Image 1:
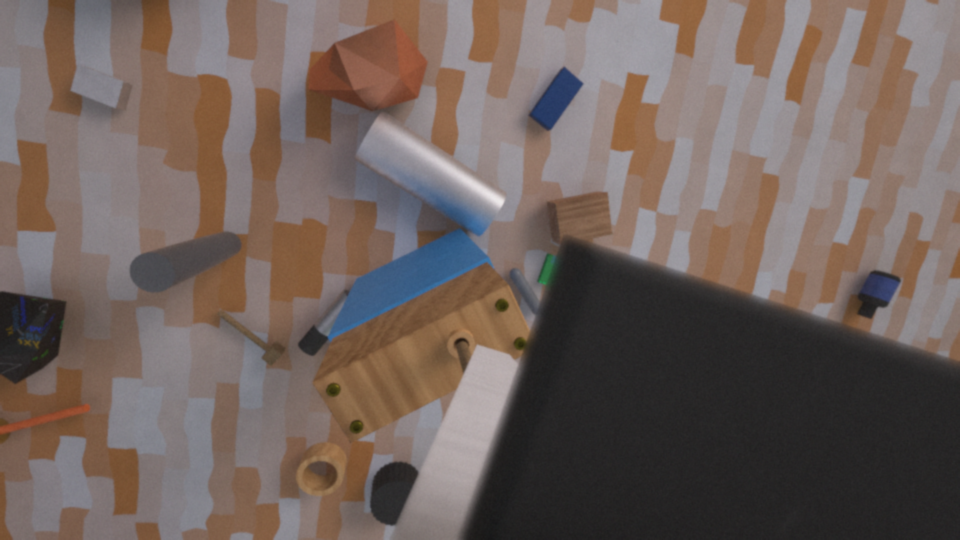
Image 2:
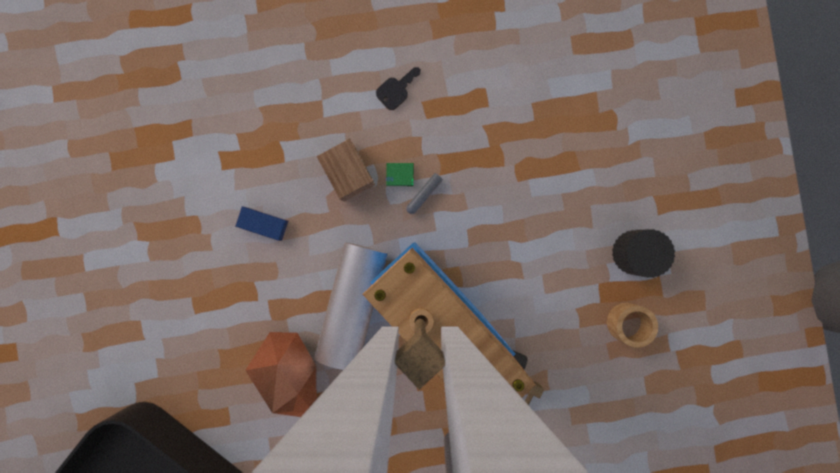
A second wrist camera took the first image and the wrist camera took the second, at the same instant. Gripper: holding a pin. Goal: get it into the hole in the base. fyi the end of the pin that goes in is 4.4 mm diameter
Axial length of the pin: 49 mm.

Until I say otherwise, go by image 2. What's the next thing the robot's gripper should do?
Move the pin 0.5 mm to the right. Then push it straight in.
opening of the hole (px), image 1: (461, 345)
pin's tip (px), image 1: (462, 347)
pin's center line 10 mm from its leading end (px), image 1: (465, 358)
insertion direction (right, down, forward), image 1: [-0.16, -0.21, 0.97]
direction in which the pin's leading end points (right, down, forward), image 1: [-0.16, -0.21, 0.97]
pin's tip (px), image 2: (420, 324)
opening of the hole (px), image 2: (421, 321)
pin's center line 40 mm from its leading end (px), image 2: (420, 353)
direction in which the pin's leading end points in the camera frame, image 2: [0.00, 0.01, 1.00]
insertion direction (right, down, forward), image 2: [0.00, 0.01, 1.00]
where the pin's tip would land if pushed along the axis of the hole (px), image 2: (420, 322)
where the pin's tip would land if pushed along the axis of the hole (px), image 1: (461, 343)
